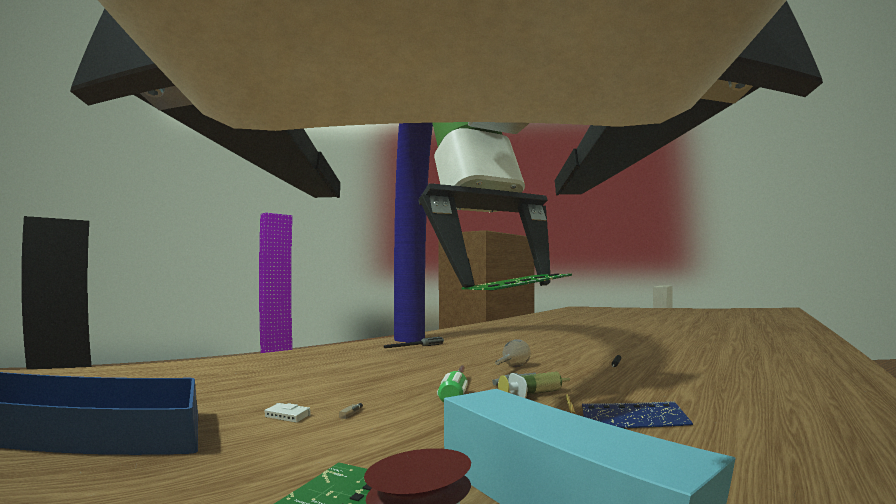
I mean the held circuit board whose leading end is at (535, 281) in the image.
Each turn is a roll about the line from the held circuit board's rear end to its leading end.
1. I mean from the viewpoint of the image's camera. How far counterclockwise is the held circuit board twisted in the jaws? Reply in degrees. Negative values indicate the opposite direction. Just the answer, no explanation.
7

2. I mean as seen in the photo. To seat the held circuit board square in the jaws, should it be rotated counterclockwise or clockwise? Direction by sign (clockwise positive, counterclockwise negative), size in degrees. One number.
7

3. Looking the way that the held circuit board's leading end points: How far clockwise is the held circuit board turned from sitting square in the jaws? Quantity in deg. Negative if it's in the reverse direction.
7
